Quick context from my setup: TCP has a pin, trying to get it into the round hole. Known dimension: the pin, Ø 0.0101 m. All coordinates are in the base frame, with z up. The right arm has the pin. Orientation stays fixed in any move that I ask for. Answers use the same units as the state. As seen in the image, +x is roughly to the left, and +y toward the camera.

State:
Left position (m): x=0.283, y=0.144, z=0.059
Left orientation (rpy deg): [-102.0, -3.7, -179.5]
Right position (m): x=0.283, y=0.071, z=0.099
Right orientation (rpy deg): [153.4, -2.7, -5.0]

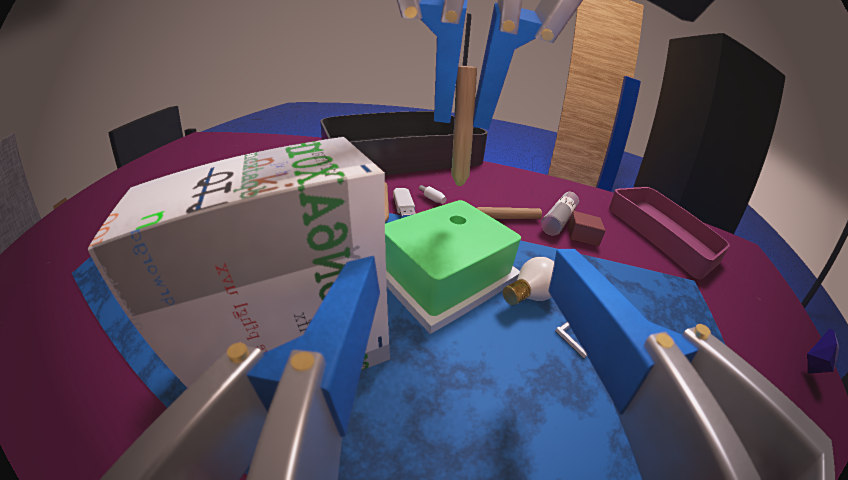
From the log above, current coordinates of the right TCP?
x=0.283, y=0.071, z=0.099
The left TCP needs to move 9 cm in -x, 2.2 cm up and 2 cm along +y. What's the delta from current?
x=-0.090, y=0.020, z=0.022
